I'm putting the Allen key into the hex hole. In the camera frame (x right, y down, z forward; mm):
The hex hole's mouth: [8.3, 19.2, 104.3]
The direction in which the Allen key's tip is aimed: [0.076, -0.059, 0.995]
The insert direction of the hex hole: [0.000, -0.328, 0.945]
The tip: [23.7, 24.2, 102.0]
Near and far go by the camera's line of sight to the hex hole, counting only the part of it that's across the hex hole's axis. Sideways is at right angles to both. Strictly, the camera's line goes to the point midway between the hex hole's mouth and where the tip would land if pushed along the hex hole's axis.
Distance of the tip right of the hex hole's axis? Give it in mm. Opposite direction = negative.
13.7
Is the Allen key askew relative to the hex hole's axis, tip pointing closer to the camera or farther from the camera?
Farther
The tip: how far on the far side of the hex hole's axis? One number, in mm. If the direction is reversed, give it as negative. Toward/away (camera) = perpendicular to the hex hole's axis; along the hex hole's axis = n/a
8.1
